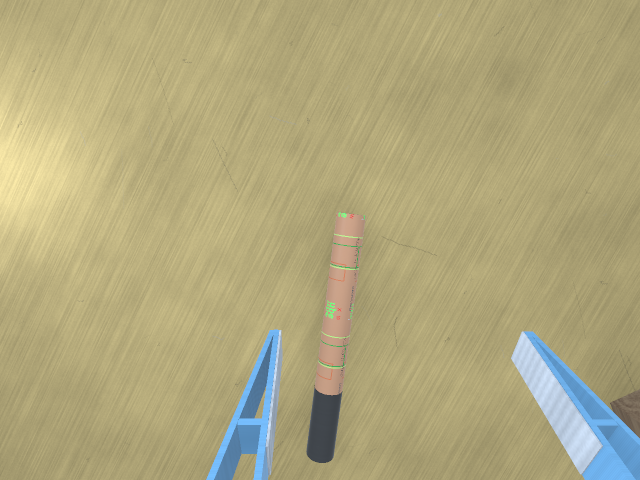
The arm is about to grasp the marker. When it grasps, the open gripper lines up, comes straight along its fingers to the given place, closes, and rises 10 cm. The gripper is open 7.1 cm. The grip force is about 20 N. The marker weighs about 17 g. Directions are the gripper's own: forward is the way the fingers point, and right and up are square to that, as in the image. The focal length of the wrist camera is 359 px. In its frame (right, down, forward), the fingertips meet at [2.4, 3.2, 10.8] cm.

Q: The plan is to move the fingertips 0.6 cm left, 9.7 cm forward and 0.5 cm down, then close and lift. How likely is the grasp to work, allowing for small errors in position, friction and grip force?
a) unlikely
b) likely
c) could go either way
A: b

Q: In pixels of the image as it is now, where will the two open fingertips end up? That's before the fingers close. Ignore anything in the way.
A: [284, 213] and [415, 215]

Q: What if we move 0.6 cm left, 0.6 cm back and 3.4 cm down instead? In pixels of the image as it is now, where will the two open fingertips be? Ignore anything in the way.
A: [267, 429] and [477, 429]

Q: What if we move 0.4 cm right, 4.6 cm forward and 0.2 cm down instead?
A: [299, 264] and [469, 266]

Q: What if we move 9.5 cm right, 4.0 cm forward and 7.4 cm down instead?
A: [481, 390] and [618, 391]

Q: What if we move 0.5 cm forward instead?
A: [284, 330] and [509, 332]
